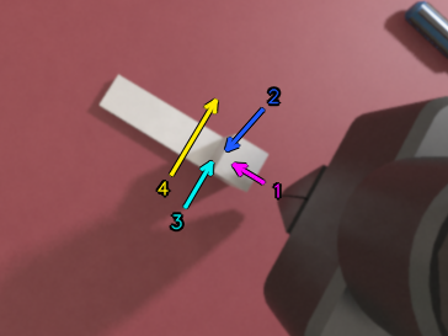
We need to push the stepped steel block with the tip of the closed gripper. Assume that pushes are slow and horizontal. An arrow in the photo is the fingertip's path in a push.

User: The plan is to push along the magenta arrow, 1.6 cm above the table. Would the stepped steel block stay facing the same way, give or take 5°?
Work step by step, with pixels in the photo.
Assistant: The push goes from [263, 182] to [234, 165].
In the photo, it goes mostly left.
The center of mass is at [203, 145].
The push's line passes through the center of mass.
Pushing left, through the center of mass, slides it with almost no turn.
Answer: Yes.
